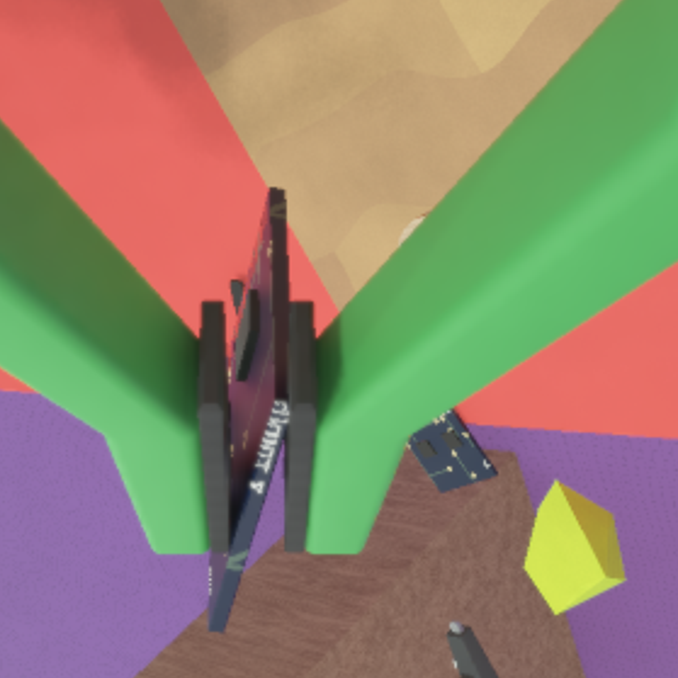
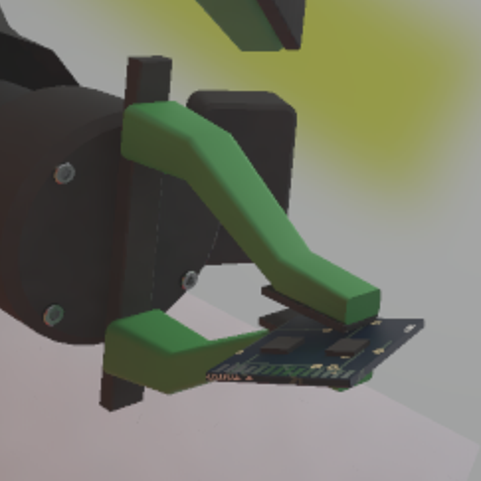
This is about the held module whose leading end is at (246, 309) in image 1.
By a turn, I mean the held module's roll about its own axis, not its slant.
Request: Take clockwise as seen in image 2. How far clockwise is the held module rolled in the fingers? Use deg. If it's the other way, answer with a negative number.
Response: -12
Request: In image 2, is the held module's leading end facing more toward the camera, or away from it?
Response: Toward
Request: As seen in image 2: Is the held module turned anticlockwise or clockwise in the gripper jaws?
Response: Anticlockwise
